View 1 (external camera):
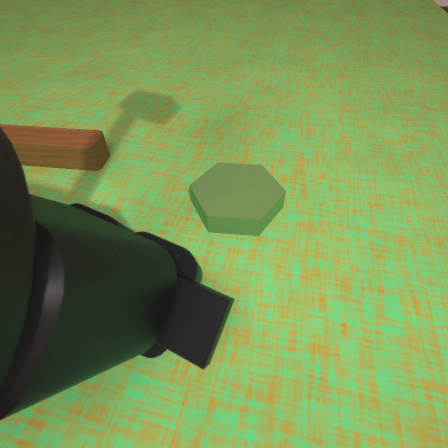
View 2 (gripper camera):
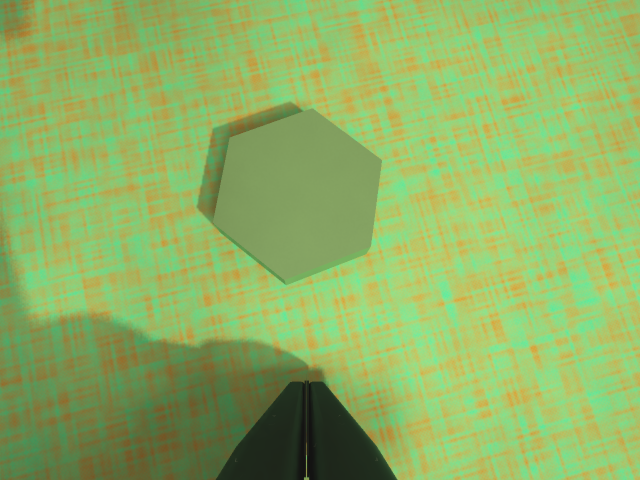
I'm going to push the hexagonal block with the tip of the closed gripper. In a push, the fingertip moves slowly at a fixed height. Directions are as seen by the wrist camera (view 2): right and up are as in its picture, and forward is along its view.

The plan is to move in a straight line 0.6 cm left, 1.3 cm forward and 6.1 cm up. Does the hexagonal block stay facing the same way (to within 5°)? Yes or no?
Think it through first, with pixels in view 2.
The push goes from (306, 390) to (290, 214).
In view 2, it goes mostly up.
The center of mass is at (299, 196).
The push's line passes left of the center of mass.
Pushing up, left of the center of mass, turns it clockwise.
Answer: No

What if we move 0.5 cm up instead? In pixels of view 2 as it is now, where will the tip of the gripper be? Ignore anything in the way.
(306, 374)
